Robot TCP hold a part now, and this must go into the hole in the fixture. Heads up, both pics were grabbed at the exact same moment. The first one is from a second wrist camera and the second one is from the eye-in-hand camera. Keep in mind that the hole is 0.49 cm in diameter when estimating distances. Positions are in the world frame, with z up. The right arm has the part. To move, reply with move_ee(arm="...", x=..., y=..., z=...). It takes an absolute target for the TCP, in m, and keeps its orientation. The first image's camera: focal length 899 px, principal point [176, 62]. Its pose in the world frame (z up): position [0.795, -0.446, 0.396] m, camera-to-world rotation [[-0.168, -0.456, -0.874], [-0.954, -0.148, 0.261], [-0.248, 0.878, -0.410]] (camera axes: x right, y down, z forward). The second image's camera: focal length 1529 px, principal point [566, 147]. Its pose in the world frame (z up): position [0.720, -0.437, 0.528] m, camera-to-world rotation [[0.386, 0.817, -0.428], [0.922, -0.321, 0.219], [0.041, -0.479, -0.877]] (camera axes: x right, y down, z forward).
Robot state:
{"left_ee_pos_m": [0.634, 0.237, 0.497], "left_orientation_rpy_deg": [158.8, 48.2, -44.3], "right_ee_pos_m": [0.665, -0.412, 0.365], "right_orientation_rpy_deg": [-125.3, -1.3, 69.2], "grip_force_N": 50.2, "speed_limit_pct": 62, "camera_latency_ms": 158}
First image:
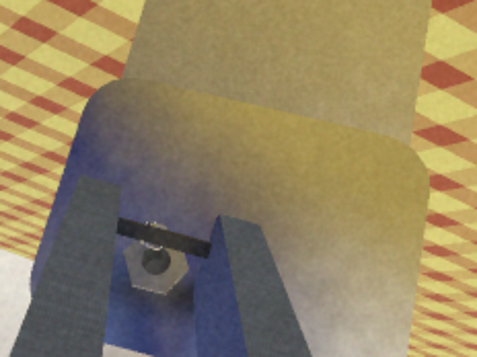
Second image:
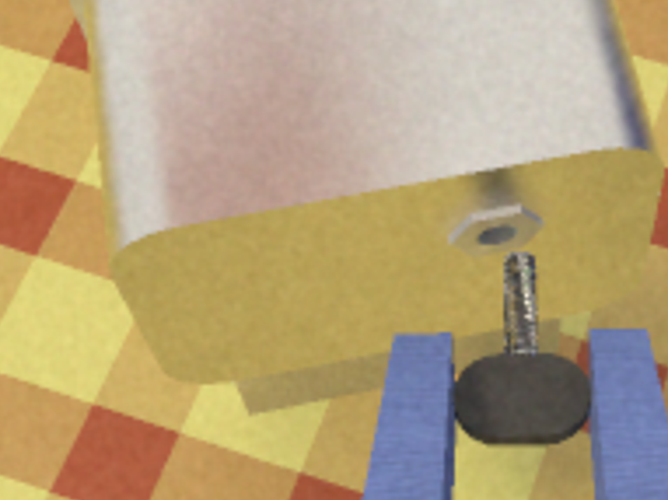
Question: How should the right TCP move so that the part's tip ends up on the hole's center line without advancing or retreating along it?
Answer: move_ee(arm="right", x=0.665, y=-0.414, z=0.368)
